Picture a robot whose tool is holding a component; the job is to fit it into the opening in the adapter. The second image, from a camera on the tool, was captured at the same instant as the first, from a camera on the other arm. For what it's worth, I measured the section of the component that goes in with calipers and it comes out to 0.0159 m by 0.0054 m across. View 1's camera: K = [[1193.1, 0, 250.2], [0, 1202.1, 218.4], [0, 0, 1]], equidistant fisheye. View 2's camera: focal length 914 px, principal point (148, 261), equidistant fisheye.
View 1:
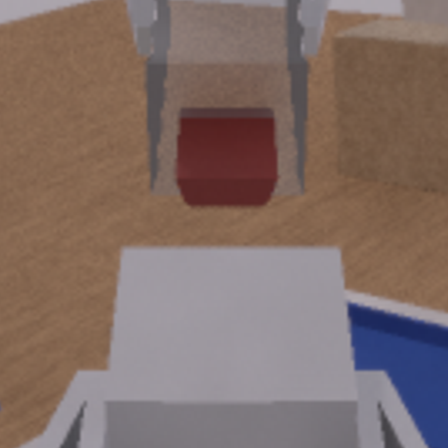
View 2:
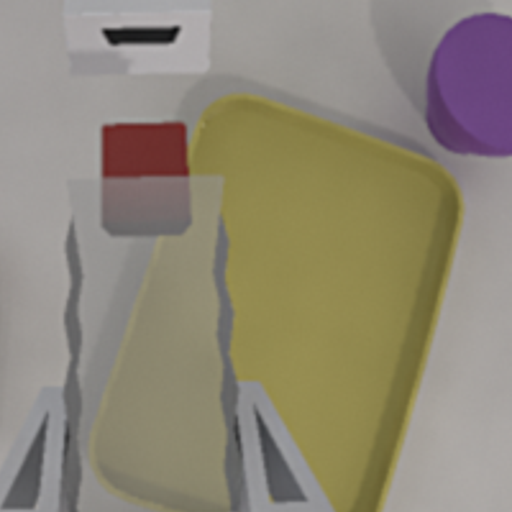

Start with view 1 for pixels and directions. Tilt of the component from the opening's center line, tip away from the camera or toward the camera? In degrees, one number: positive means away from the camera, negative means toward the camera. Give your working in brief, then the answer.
Tip at (226, 192)
50 mm back along its center line: (227, 44)
If it were straight, that would be at (227, 44)
The difference has a component of 0.0 px away from the camera
At about 4.73 px/mm, that's 0.0 / 4.73 = 0.0 mm
Its tail end leans asin(0.0 / 50) = 0° that way
Answer: 0
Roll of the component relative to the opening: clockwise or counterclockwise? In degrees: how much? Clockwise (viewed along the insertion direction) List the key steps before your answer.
Across its tip, its midline runs from (178, 192) to (274, 192)
Matched to the opening, that would run from (178, 192) to (274, 192)
So it's rolled about 0°
Answer: 0°
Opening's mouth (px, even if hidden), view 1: (226, 287)
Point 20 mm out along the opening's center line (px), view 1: (226, 205)
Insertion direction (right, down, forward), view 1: [0.01, 0.58, -0.82]
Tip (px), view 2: (143, 130)
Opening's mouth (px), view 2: (141, 35)
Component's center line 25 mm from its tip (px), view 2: (147, 248)
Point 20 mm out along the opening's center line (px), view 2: (143, 115)
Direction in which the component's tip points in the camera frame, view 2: [-0.02, -0.90, 0.44]
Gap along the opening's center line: 23.4 mm
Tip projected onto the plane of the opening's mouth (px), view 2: (141, 35)
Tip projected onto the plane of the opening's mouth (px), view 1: (226, 287)
